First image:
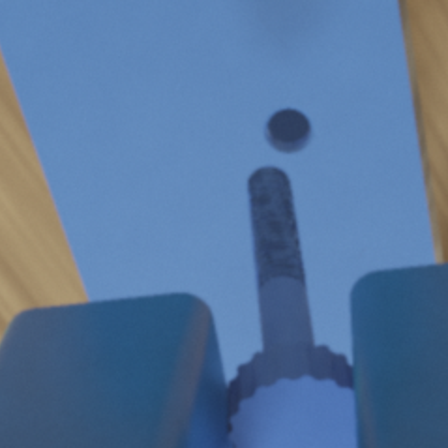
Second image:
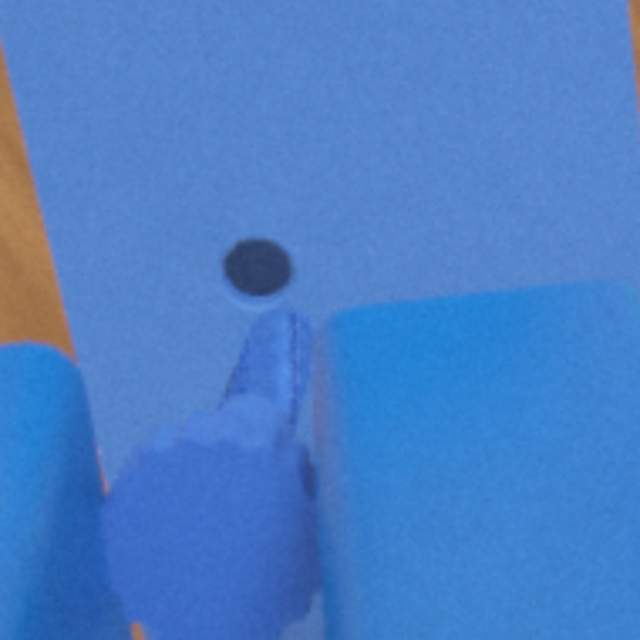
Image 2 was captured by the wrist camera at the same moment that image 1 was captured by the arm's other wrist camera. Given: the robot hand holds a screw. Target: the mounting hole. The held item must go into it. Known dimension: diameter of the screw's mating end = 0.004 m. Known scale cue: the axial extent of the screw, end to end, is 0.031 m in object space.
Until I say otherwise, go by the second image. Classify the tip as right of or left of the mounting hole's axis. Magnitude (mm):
Right, 2.0 mm
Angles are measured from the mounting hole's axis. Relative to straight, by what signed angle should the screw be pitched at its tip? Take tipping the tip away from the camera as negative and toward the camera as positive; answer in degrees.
+5.6°
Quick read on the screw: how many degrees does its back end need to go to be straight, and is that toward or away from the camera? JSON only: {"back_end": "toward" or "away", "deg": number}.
{"back_end": "away", "deg": 5.6}
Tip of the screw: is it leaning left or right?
Right.
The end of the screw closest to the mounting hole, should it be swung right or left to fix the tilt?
It should be swung left.
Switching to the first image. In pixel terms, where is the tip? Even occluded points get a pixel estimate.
(268, 183)
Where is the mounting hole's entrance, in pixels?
(288, 130)
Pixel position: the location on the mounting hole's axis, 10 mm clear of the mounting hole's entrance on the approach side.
(291, 175)
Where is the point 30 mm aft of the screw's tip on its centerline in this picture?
(297, 418)
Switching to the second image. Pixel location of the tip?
(283, 340)
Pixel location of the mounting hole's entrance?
(256, 274)
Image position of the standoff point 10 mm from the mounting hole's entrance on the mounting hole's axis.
(247, 334)
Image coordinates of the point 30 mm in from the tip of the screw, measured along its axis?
(215, 538)
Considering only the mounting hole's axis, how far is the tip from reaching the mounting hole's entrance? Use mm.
11.2 mm
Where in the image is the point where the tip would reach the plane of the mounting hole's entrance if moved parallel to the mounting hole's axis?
(290, 272)
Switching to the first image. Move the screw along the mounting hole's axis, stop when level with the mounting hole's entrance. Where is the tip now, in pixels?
(267, 132)
